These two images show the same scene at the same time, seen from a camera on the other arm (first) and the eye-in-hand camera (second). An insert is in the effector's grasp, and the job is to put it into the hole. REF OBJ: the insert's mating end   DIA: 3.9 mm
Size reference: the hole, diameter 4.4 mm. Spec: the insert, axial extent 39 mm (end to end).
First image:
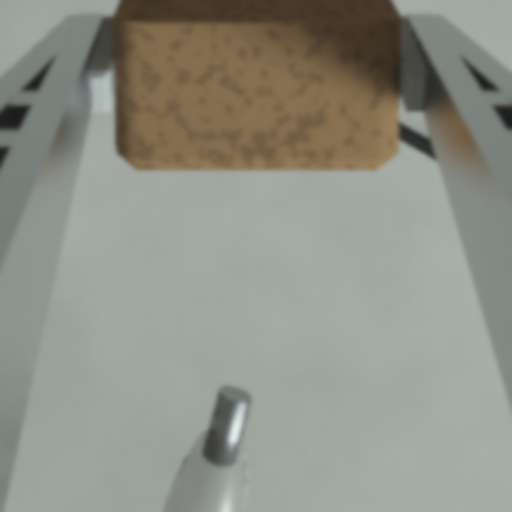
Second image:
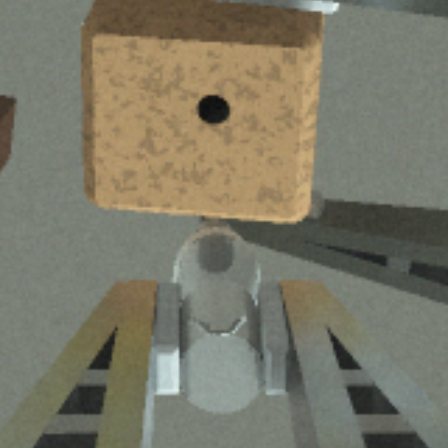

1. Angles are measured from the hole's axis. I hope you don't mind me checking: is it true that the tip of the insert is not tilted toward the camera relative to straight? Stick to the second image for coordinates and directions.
Yes
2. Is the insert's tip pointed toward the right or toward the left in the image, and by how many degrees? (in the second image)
Toward the left, 4°
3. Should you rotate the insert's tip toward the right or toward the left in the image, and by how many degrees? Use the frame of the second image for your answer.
Toward the right, 4°
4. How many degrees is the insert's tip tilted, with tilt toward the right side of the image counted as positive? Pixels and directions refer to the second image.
-4°
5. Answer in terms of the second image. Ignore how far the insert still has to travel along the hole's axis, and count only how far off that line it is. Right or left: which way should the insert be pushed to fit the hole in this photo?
It should be pushed to the left.
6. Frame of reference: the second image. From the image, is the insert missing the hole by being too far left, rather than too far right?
No
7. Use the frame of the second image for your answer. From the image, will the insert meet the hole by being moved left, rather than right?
Yes
